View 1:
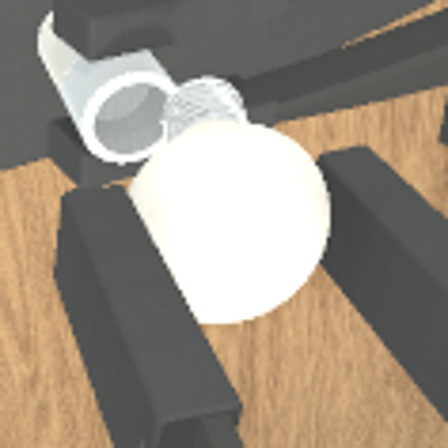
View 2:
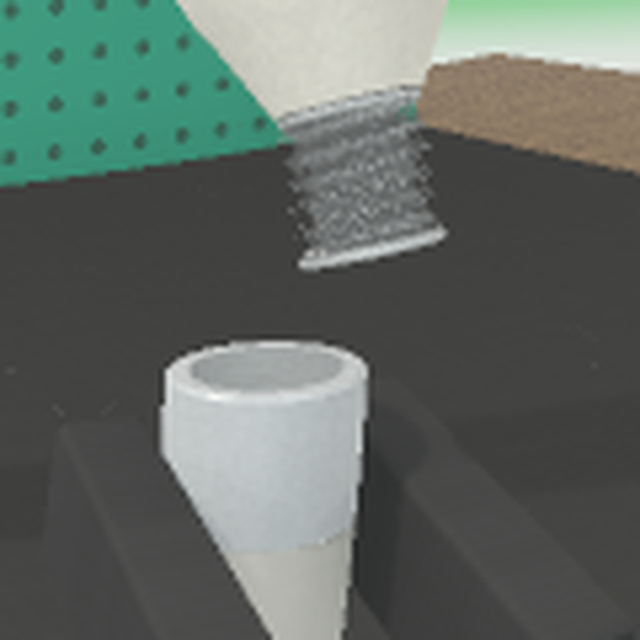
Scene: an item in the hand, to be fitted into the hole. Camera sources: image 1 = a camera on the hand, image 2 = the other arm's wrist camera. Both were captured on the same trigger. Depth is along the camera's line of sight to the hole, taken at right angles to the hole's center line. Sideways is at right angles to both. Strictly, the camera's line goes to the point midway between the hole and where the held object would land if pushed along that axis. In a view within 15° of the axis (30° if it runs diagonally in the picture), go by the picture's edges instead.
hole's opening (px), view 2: (266, 367)
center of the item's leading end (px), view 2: (373, 254)
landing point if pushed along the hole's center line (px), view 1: (179, 82)
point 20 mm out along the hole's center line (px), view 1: (175, 183)
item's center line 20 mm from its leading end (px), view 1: (218, 190)
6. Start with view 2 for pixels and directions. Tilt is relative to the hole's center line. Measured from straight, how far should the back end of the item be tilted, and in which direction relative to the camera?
10°, toward the camera
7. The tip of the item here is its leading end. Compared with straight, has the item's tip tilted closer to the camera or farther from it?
Closer to the camera.
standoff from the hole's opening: 10.0 mm
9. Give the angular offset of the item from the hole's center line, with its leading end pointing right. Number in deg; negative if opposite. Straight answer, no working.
10
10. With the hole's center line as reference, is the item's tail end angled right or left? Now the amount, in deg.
10° left
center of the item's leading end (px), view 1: (202, 110)
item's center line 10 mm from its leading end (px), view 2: (353, 128)
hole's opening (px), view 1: (133, 119)
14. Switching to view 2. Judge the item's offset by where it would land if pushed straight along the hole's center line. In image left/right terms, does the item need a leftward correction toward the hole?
Yes
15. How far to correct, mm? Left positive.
8.1 mm
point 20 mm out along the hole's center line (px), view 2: (272, 126)
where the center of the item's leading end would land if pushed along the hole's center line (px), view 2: (367, 378)
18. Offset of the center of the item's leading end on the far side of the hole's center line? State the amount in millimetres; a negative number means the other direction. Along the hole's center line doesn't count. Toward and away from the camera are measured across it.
-3.7
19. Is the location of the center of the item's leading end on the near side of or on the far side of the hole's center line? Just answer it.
near side
